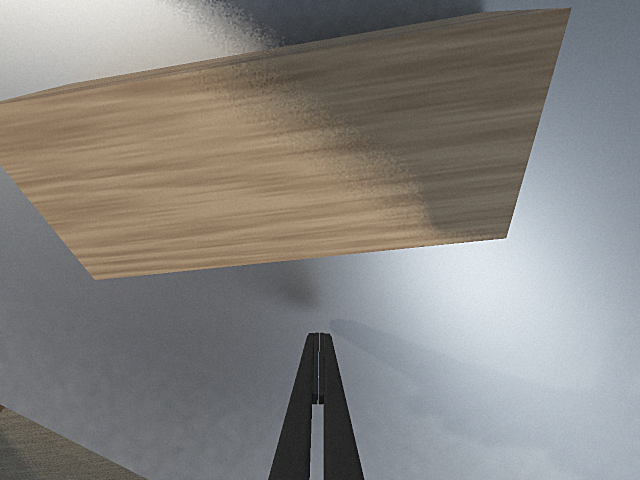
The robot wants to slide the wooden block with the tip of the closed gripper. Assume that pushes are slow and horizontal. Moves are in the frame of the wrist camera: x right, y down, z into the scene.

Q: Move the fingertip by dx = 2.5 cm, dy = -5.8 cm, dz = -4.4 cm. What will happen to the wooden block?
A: It slides, and turns counterclockwise by about 15° (seen from above).

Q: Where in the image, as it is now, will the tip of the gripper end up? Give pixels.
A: (415, 165)

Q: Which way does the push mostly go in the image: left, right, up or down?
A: up

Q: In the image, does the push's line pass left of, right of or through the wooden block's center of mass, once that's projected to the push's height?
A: Right of it

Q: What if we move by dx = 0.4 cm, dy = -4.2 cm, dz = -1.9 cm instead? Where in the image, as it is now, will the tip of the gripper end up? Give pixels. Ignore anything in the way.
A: (331, 231)

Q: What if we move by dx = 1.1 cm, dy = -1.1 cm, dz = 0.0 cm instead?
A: (346, 310)

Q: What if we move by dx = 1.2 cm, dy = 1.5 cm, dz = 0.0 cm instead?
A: (349, 374)

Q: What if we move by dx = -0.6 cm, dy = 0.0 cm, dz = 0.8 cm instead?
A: (306, 331)

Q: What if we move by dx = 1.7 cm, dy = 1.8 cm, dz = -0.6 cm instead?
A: (363, 391)

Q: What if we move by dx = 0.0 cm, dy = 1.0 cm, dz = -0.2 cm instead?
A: (319, 365)

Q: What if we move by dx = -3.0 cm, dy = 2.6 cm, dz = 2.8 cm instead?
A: (258, 372)
